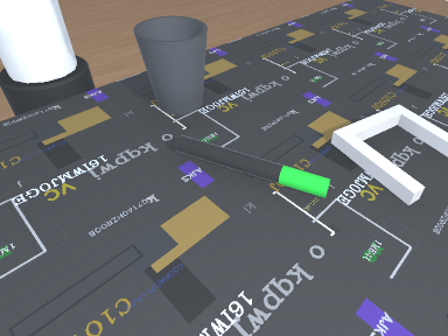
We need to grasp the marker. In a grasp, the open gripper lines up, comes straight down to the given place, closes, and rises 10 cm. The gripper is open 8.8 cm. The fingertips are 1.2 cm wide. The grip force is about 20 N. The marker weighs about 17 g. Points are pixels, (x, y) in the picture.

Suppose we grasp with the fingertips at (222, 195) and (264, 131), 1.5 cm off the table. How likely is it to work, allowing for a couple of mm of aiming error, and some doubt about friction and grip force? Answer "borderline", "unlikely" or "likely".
unlikely
